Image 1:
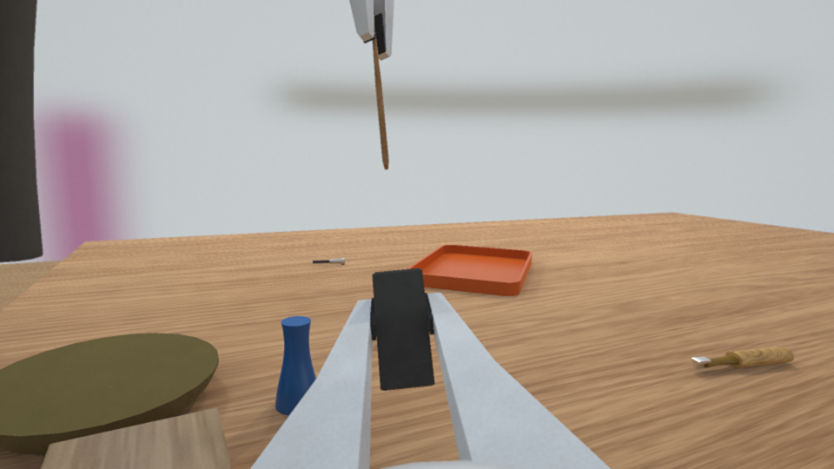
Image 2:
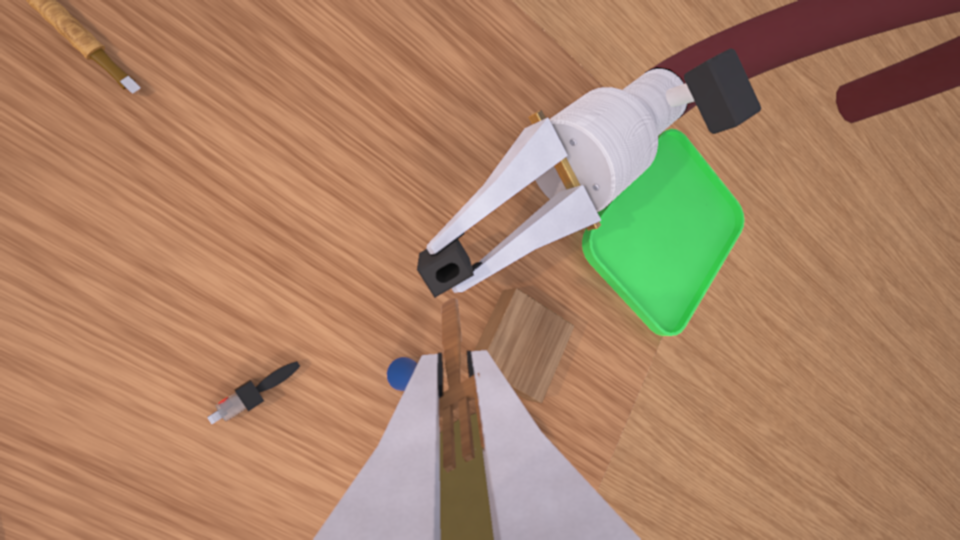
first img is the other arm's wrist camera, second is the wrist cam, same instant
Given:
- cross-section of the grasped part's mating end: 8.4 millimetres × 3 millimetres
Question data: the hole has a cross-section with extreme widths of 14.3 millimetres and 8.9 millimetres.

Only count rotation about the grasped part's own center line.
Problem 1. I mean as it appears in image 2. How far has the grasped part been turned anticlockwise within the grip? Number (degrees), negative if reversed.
27
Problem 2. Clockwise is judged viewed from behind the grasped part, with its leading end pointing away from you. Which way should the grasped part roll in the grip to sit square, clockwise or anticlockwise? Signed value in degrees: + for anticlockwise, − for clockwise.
-27
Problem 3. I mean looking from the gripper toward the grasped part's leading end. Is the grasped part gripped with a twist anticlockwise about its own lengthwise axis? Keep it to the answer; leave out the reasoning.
yes
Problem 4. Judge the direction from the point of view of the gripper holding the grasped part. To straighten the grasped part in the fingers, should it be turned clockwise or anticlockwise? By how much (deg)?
27° clockwise
